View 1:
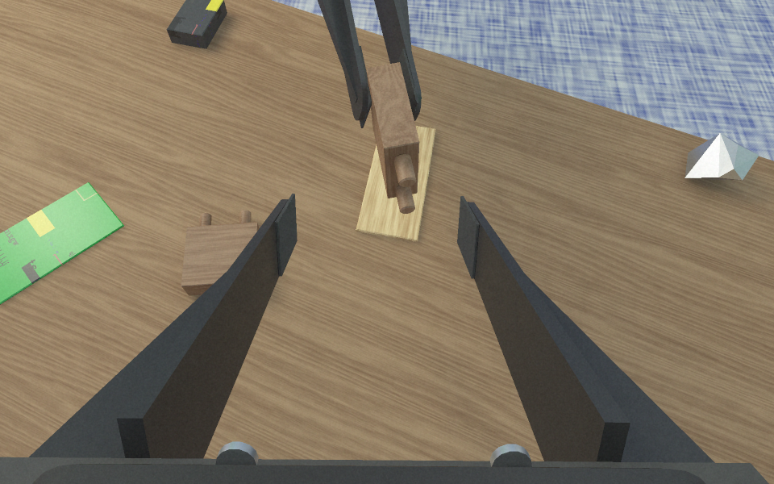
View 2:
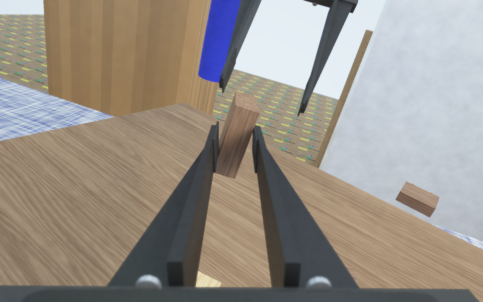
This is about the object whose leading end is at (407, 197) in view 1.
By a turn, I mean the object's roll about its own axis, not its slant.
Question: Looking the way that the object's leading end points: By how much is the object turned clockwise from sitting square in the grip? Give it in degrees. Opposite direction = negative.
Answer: +18
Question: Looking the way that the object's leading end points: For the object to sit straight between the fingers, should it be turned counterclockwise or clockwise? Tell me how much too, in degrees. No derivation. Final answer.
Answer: 18 deg counterclockwise
